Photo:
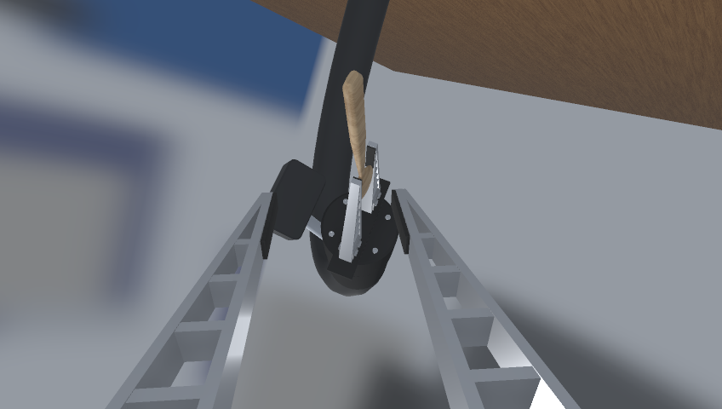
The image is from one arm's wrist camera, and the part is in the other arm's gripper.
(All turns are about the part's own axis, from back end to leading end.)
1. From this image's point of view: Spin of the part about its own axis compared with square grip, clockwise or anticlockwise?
Clockwise
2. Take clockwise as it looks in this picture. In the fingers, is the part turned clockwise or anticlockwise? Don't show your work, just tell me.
Clockwise
